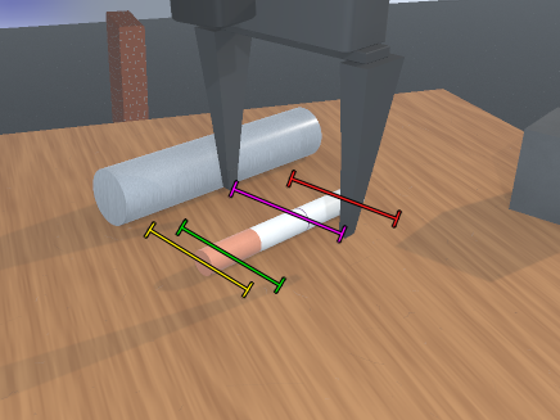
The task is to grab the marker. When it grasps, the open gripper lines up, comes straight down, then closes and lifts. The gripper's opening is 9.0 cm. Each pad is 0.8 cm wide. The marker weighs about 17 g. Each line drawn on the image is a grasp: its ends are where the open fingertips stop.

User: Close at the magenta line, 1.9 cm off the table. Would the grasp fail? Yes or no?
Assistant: Yes
